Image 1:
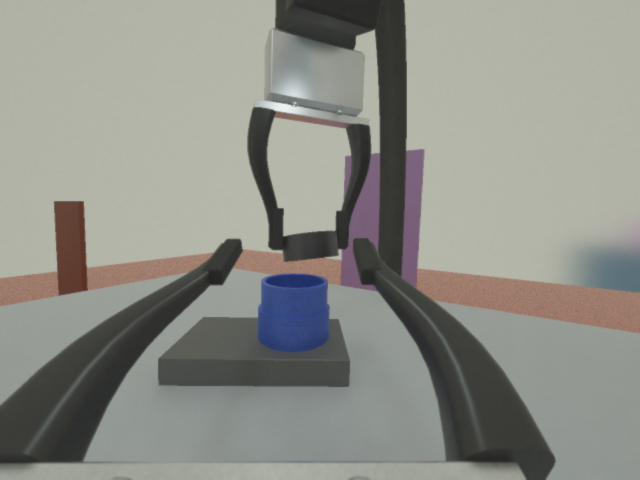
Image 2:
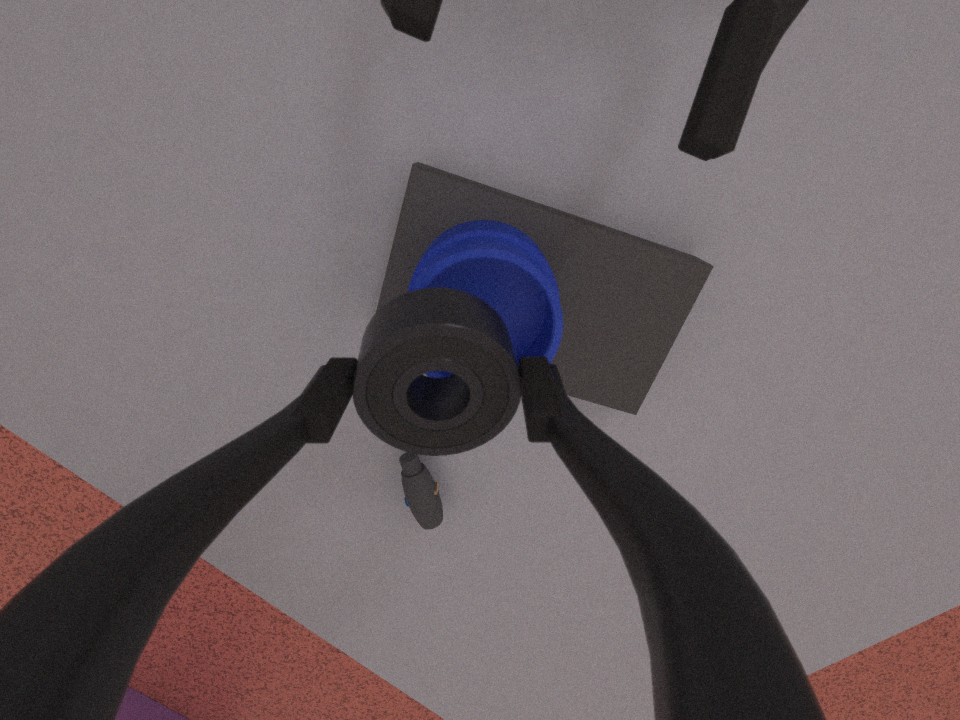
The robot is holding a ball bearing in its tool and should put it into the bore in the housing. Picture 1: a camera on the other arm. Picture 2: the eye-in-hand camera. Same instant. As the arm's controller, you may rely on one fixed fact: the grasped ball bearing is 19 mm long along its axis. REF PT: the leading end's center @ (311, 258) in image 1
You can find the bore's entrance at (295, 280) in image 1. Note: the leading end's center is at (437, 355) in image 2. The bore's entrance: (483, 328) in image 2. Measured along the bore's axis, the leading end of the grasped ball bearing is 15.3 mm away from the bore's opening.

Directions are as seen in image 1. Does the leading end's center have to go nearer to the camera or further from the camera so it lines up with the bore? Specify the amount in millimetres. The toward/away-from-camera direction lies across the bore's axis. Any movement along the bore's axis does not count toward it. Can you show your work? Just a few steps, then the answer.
Image 1: leading end at (311, 258), bore at (295, 280)
Image 2: leading end at (437, 355), bore at (483, 328)
Let g be the gap along the axis, d the offset away from image 1's camera, and s the offset to the right in image 1
s ≈ 12.0 mm
In image 1 it looks 16.2 mm out along the axis: 0.97 g + 0.23 d - 0.01 s = 16.2
In image 2 it looks 7.5 mm out along the axis: 0.35 g + 0.89 d - 0.28 s = 7.5
Solving: g = 15.4 mm, d = 6.2 mm
Answer: nearer, 6.2 mm
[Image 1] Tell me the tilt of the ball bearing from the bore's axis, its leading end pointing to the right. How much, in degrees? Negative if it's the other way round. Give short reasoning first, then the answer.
Leading end at (311, 258)
10 mm back along its center line: (310, 246)
If it were straight, that would be at (311, 246)
The difference has a component of 1.7 px to the left
At about 1.3 px/mm, that's 1.7 / 1.3 = 1.3 mm
Its tail end leans asin(1.3 / 10) = 7° that way, so its leading end points to the right
Answer: 7
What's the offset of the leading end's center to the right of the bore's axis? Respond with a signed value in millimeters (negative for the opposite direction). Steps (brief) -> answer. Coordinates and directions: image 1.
Leading end at (311, 258), bore at (295, 280)
Gap along the axis ≈ 15.3 mm
Pushed straight in, it lands at (310, 278)
Its miss has a component of 15.8 px to the right
Scale that way ≈ 1.32 px/mm
Offset = 15.8 / 1.32 = 12.0 mm
Answer: 12.0
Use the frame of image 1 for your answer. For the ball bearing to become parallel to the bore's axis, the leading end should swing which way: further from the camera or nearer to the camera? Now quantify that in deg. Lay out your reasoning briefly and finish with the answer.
If it were straight, the ball bearing would be seen about 81° from end-on
It's seen about 89° from end-on
Its tail end leans 89 - 81 = 8° further from the camera, so its leading end points nearer to the camera
Answer: further, 8°
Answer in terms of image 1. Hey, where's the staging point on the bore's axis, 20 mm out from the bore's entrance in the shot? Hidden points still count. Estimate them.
(295, 253)
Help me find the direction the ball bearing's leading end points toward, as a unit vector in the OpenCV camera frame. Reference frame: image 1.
[0.11, 0.99, -0.06]
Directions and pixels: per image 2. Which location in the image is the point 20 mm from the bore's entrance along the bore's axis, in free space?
(484, 353)
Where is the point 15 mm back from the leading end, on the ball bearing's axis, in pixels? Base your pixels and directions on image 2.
(438, 387)
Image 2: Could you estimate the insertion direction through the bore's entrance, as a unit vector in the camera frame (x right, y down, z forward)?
[0.00, -0.41, 0.91]
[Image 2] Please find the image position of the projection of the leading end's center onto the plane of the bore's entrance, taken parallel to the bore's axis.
(441, 335)
